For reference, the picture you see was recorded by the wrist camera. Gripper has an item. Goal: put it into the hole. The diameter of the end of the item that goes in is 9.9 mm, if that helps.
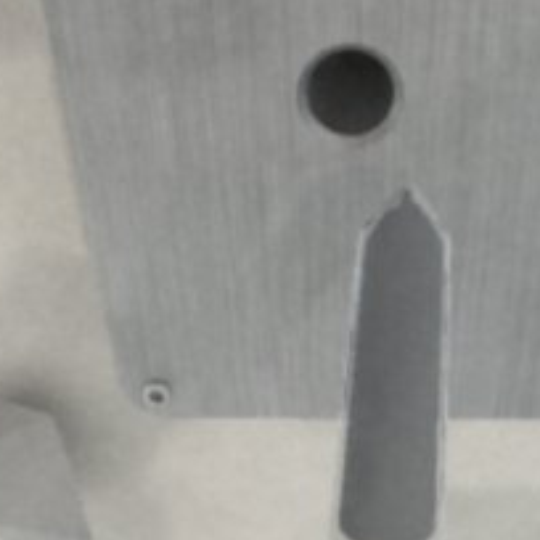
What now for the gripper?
Tilt the item's rear end 5° to the right and 8° toward the viewer, pivoting on its tip. Move the item 6 mm to the left and 5 mm toward the viewer. Then push it straight in.
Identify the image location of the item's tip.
(407, 192)
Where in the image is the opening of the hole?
(350, 98)
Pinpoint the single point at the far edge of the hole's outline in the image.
(353, 140)
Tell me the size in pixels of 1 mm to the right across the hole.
8.5
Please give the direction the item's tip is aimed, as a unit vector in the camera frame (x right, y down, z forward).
[0.07, -0.81, 0.58]
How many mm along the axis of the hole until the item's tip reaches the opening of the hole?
14 mm
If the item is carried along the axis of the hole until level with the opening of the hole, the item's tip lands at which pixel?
(402, 133)
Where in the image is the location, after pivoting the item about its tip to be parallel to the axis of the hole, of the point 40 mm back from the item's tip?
(426, 431)
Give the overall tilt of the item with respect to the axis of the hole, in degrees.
10°
